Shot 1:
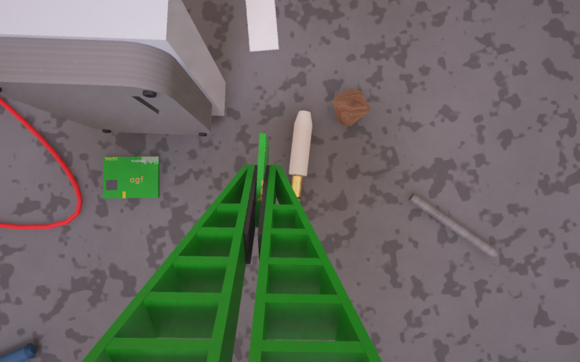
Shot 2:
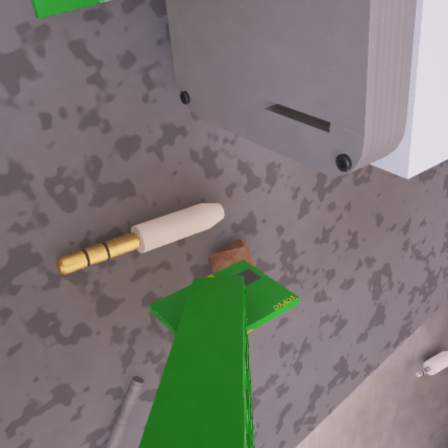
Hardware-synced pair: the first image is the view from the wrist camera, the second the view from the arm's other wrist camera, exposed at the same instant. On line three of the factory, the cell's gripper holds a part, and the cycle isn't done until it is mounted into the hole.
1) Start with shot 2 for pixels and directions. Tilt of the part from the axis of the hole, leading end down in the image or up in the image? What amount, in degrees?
1° down

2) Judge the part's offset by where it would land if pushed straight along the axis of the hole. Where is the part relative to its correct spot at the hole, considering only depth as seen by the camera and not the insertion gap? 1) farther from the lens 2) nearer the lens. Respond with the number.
1

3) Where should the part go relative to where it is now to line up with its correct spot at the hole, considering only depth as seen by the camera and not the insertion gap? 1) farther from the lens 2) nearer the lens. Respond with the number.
2

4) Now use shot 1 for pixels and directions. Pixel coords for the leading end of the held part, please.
[265, 139]

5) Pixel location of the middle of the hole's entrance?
[149, 106]

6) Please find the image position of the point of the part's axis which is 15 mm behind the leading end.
[262, 179]

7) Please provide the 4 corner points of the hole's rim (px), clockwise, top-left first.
[130, 96], [138, 96], [165, 114], [158, 114]

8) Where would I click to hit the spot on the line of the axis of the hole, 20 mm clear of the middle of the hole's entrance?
[146, 158]

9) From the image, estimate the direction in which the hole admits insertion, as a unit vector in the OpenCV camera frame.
[0.03, -1.00, 0.06]

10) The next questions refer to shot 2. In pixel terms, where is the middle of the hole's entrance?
[294, 114]

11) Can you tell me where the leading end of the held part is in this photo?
[270, 280]

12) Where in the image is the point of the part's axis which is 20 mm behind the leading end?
[212, 310]

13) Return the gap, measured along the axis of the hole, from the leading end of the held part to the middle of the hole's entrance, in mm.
11.6

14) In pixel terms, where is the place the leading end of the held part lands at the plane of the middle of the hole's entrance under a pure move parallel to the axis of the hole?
[301, 263]

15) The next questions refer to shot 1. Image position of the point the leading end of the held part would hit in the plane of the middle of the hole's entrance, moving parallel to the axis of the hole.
[266, 109]

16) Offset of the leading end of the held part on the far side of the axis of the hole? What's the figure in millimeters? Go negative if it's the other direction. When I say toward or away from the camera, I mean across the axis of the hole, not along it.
-12.4

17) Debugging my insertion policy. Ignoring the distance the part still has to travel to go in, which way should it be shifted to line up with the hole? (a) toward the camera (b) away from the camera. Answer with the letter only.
b
